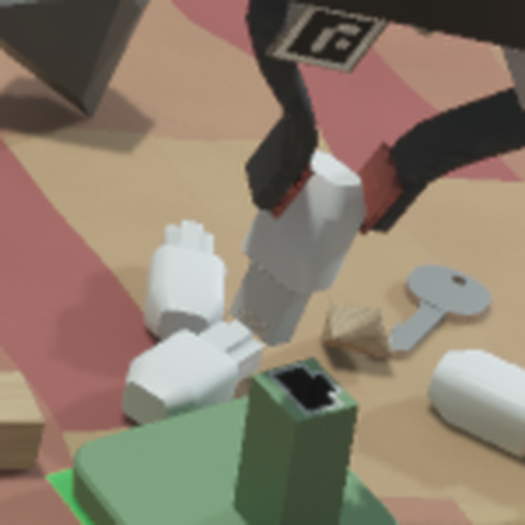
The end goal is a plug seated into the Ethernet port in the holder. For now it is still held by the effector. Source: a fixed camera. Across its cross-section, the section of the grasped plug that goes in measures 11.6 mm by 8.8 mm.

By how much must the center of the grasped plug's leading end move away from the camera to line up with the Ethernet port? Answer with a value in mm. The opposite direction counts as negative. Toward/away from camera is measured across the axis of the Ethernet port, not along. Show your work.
Tip at (258,328), Ethernet port at (305,389)
Gap along the axis ≈ 1.7 mm
Pushed straight in, it lands at (257,334)
Its miss has a component of 43.8 px away from the camera
Scale that way ≈ 3.1 px/mm
Offset = 43.8 / 3.1 = 14.1 mm
Answer: -14.1
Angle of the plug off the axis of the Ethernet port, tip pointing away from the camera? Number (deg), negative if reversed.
-8
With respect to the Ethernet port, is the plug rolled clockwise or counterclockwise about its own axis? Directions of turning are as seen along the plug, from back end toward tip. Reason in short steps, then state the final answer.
Across its tip, its midline runs from (237,310) to (279,345)
Matched to the Ethernet port, that would run from (242,310) to (274,346)
So it's rolled about 14° counterclockwise
Answer: Counterclockwise
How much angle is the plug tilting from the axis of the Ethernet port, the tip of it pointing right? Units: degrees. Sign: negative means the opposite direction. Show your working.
Tip at (258,328)
30 mm back along its center line: (313,206)
If it were straight, that would be at (275,206)
The difference has a component of 37.7 px right
At about 5.24 px/mm, that's 37.7 / 5.24 = 7.2 mm
Its back end leans asin(7.2 / 30) = 14° that way, so its tip points left
Answer: -14
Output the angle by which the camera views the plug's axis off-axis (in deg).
62
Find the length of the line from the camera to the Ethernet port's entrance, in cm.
49.0 cm
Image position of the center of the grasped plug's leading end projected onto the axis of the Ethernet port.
(306,382)
